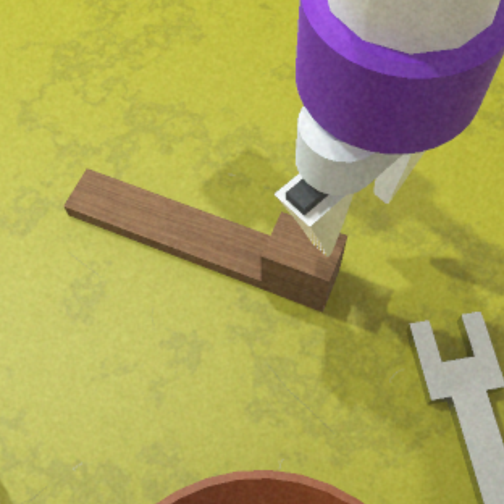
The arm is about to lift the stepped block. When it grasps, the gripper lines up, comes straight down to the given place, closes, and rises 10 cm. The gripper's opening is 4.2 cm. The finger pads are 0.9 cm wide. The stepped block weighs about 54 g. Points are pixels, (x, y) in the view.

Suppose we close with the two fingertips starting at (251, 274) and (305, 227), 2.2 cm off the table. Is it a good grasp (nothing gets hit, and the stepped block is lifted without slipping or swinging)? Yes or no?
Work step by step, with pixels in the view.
Way in: clear.
The fingers overlap it by 2.3 cm from their tips.
Width at the pads: 3.2 cm
Once gripped, the pads press on it about 10° from head-on.
Weight: about 54 g
Center of mass: (239, 245), 2.3 cm horizontally from the middle of where it's gripped
The pads can hold that.
Answer: Yes
